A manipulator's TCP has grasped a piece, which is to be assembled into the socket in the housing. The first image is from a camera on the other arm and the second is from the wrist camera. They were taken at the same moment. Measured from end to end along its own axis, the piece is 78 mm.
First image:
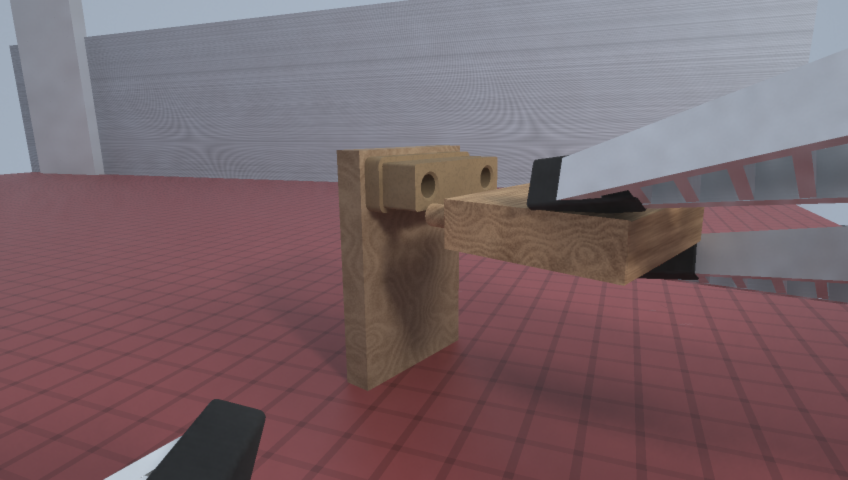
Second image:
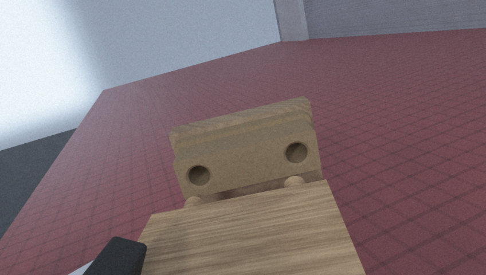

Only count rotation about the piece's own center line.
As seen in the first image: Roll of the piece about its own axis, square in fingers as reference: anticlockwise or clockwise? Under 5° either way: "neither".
anticlockwise
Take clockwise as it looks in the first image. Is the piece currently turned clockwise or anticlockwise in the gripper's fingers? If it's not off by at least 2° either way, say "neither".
anticlockwise
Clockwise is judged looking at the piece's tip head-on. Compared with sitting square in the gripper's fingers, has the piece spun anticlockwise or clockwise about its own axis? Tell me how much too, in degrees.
clockwise, 30°
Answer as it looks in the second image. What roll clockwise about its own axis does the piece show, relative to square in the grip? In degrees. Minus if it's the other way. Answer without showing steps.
-30
